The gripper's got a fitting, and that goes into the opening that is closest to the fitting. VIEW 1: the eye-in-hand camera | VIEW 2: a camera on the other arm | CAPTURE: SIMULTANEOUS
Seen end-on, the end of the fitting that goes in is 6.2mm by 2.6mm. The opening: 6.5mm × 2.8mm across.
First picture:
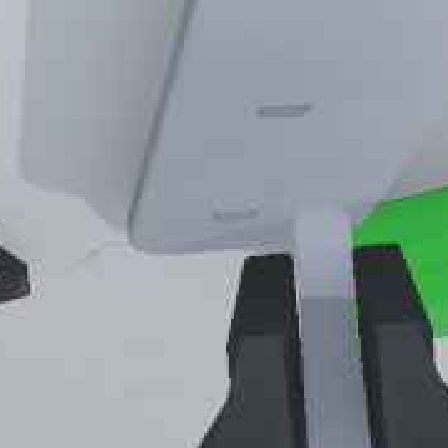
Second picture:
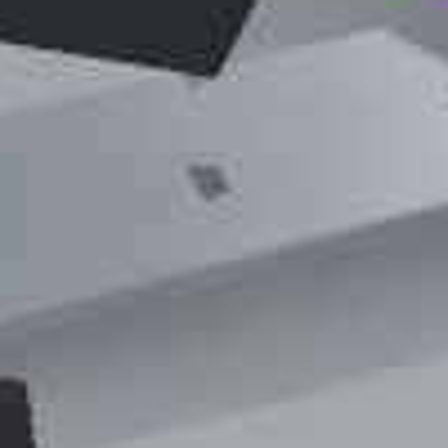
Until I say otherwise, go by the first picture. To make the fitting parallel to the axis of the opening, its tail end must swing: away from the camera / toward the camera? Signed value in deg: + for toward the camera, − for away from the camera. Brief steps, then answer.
If it were straight, the fitting would be seen about 68° from end-on
It's seen about 67° from end-on
Its tail end leans 68 - 67 = 1° toward the camera, so its tip points away from the camera
Answer: -1

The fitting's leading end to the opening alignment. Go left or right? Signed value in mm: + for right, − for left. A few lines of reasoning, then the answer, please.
Tip at [318, 210], opening at [284, 111]
Gap along the axis ≈ 12.2 mm
Pushed straight in, it lands at [296, 110]
Its miss has a component of 12.1 px right
Scale that way ≈ 9.11 px/mm
Offset = 12.1 / 9.11 = 1.3 mm
Answer: -1.3

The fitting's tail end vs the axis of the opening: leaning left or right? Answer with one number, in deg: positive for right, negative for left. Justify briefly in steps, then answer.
Tip at [318, 210]
20 mm back along its center line: [334, 395]
If it were straight, that would be at [358, 392]
The difference has a component of 23.5 px left
At about 10.04 px/mm, that's 23.5 / 10.04 = 2.3 mm
Its tail end leans asin(2.3 / 20) = 7° that way, so its tip points right
Answer: -7
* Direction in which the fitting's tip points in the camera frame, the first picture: [-0.10, -0.91, 0.39]
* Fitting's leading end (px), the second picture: [193, 71]
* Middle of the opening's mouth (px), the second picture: [208, 180]
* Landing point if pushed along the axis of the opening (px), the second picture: [203, 173]
